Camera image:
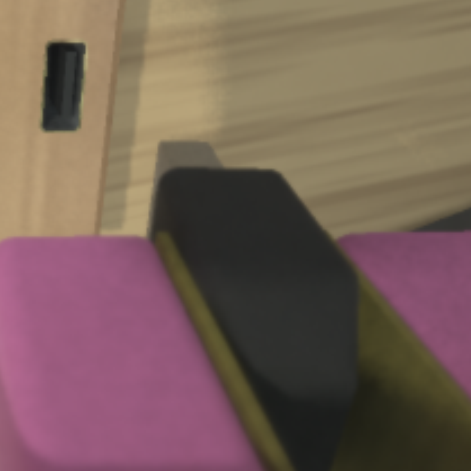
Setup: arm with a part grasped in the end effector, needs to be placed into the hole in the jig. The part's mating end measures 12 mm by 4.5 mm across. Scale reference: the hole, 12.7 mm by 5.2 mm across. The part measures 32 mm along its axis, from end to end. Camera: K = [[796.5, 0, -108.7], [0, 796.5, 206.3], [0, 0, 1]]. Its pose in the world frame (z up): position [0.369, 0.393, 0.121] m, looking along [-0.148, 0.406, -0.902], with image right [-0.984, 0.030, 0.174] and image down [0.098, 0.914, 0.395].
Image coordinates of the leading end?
(174, 198)

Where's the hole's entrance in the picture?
(63, 87)

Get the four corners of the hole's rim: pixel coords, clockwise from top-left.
(48, 42), (86, 42), (77, 130), (41, 130)

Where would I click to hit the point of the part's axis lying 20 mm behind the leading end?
(229, 321)

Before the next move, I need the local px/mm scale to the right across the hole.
7.1

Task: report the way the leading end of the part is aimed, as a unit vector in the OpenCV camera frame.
[0.11, -0.46, 0.88]

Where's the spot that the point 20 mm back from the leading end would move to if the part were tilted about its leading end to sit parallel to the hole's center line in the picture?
(260, 307)

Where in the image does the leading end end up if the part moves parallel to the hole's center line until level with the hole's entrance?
(87, 86)

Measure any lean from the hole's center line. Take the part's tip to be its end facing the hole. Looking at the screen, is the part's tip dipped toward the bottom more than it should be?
No

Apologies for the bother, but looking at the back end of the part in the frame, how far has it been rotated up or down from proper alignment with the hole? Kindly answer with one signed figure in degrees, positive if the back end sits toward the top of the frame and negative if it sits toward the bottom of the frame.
-4°

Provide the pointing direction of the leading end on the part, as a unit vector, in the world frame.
[-0.29, -0.06, -0.96]

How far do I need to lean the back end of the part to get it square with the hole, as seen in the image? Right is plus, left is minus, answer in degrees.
5°

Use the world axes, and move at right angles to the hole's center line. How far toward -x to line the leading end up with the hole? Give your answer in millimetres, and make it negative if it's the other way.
-3

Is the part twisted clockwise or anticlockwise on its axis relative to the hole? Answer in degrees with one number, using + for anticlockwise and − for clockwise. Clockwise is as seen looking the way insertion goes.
1

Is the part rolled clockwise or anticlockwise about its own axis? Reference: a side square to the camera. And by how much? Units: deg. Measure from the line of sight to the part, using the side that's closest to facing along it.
28° clockwise

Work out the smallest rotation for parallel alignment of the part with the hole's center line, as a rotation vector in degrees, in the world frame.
[3, -6, -1]

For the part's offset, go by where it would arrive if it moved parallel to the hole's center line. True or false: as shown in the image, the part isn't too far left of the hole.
True

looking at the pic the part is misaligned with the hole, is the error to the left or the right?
to the right

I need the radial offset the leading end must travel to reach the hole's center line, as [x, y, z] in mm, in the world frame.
[3.4, 0.0, -0.7]
